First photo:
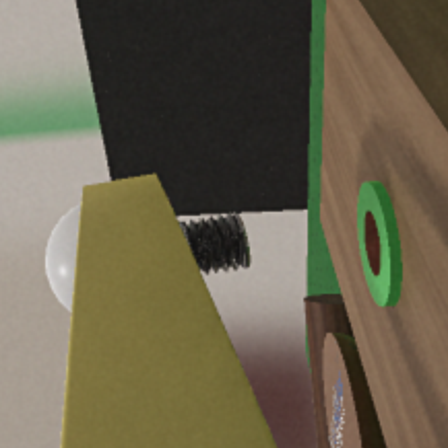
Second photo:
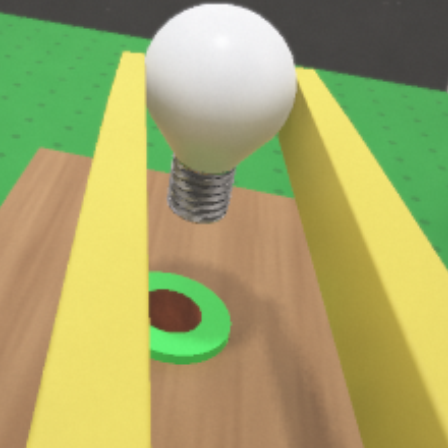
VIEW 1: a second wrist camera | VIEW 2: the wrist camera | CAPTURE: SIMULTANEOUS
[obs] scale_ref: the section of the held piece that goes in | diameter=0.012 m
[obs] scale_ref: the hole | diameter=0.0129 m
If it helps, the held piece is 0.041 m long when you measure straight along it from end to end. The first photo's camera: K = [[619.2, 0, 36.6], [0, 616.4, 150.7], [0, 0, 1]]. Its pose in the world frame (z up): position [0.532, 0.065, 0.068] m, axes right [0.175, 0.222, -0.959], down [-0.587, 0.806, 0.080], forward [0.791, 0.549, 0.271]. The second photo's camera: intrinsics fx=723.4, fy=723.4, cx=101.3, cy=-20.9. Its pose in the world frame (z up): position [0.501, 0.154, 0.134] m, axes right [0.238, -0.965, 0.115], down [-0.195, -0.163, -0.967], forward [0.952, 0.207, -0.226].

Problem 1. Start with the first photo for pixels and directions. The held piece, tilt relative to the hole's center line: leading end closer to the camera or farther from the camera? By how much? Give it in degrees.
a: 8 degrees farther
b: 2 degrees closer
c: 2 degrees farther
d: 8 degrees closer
a

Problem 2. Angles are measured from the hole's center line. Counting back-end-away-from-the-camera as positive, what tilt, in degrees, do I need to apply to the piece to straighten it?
8 degrees

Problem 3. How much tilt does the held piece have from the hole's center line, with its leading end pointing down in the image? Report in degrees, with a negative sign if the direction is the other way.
-7

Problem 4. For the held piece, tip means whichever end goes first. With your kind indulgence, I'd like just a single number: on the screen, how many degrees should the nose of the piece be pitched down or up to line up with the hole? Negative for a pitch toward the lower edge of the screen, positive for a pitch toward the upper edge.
-7°

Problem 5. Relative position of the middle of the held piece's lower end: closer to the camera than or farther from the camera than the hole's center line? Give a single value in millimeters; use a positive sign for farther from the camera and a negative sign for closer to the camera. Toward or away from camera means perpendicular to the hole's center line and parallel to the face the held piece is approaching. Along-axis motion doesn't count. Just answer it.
-1

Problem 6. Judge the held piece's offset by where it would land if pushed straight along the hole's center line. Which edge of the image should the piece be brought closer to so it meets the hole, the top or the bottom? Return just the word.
bottom

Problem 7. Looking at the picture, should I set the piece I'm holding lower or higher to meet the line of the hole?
lower

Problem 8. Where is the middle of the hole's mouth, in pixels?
(372, 243)

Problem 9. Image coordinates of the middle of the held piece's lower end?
(243, 240)

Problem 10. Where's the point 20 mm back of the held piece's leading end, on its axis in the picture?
(145, 255)

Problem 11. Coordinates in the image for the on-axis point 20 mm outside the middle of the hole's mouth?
(263, 246)

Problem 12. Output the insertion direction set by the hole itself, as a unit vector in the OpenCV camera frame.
[0.96, -0.08, -0.27]

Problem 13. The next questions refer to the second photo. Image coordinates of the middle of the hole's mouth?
(169, 310)

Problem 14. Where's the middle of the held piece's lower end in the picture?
(197, 204)

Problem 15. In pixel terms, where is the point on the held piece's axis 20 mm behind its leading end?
(211, 115)

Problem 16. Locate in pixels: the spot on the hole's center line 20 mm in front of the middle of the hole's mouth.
(183, 220)

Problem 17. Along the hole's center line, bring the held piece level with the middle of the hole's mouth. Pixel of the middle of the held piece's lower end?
(179, 312)

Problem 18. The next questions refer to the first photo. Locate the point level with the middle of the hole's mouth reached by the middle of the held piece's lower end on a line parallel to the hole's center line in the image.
(372, 235)
